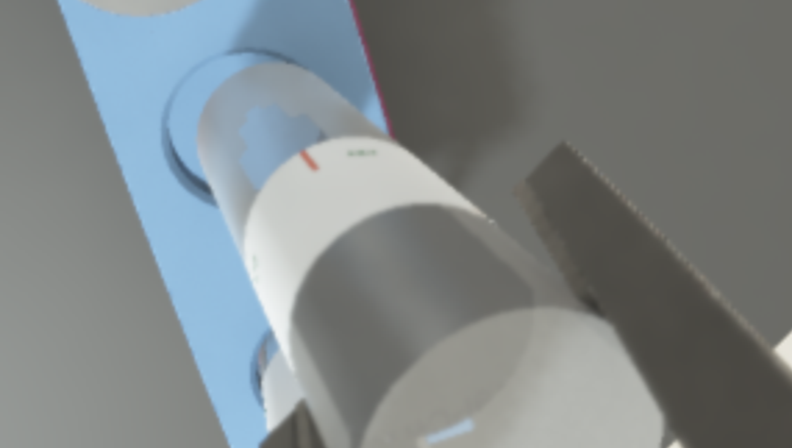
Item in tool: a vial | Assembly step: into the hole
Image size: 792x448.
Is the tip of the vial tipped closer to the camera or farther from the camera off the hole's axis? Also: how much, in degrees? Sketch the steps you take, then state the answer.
Tip at (271, 135)
50 mm back along its center line: (332, 218)
If it were straight, that would be at (299, 253)
The difference has a component of 26.0 px closer to the camera
At about 6.74 px/mm, that's 26.0 / 6.74 = 3.9 mm
Its rear end leans asin(3.9 / 50) = 4° that way, so its tip points farther from the camera
=> 4° farther

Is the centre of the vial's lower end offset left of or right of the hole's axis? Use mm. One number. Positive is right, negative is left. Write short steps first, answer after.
Tip at (271, 135), hole at (247, 131)
Gap along the axis ≈ 2.9 mm
Pushed straight in, it lands at (269, 130)
Its miss has a component of 22.0 px right
Scale that way ≈ 5.63 px/mm
Offset = 22.0 / 5.63 = 3.9 mm
=> 3.9

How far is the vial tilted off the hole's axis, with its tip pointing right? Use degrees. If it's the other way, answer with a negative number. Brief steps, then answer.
Tip at (271, 135)
50 mm back along its center line: (332, 218)
If it were straight, that would be at (299, 253)
The difference has a component of 39.8 px right
At about 7.44 px/mm, that's 39.8 / 7.44 = 5.3 mm
Its rear end leans asin(5.3 / 50) = 6° that way, so its tip points left
=> -6

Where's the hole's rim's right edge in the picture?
(324, 115)

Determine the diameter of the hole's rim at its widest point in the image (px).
159

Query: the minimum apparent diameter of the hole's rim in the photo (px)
149

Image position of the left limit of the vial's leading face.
(205, 152)

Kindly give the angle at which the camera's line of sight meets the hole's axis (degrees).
19

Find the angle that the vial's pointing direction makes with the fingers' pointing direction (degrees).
10

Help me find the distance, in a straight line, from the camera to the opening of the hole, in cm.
20.7 cm

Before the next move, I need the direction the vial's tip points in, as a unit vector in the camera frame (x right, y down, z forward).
[-0.12, -0.12, 0.99]

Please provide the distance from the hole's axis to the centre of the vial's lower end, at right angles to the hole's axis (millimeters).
4.0
